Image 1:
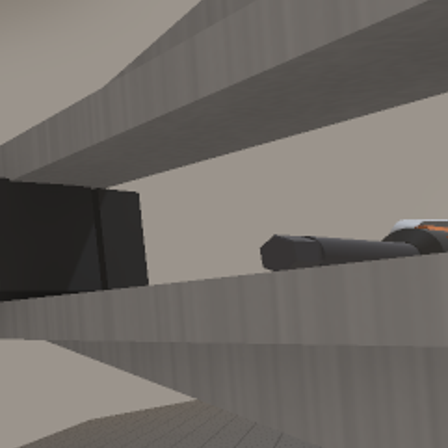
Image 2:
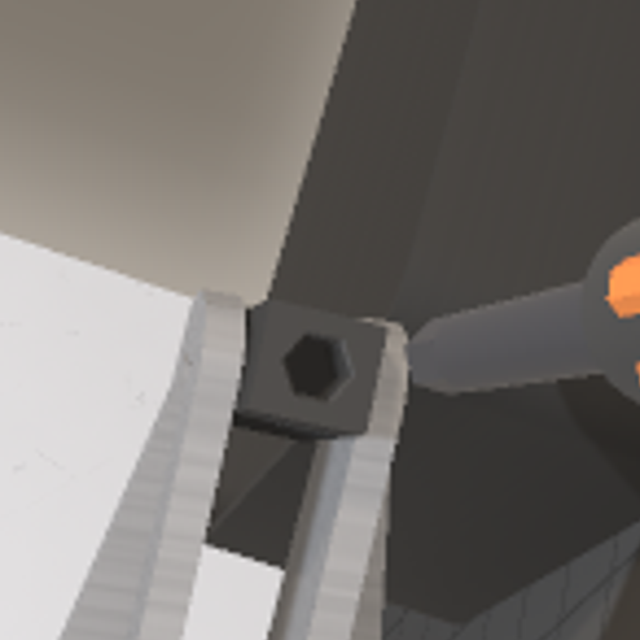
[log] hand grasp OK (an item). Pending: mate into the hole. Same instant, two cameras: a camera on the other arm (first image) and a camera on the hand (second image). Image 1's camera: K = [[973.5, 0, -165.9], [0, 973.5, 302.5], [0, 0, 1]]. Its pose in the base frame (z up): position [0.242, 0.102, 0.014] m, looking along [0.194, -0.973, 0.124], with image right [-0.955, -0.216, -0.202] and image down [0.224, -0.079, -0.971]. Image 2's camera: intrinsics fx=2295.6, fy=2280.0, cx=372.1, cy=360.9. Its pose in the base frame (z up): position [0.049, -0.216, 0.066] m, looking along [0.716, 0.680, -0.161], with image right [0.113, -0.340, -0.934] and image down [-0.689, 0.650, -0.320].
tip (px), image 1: (276, 254)
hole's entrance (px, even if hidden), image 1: (106, 248)
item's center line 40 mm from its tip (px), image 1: (376, 258)
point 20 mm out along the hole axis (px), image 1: (183, 251)
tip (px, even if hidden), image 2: (438, 357)
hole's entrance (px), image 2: (319, 367)
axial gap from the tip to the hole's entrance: 47 mm
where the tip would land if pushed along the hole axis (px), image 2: (316, 380)
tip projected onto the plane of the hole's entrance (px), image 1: (114, 246)
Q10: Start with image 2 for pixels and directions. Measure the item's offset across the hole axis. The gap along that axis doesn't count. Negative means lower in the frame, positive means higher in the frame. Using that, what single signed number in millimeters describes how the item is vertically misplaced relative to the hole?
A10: -1 mm
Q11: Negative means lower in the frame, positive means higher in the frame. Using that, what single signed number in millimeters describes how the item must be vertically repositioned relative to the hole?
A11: +1 mm
